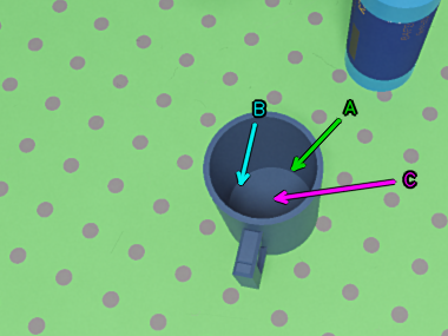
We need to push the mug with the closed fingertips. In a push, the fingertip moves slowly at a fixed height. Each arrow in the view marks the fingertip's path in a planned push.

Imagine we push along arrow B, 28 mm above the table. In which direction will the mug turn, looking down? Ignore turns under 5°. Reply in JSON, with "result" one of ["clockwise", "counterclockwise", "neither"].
{"result": "counterclockwise"}
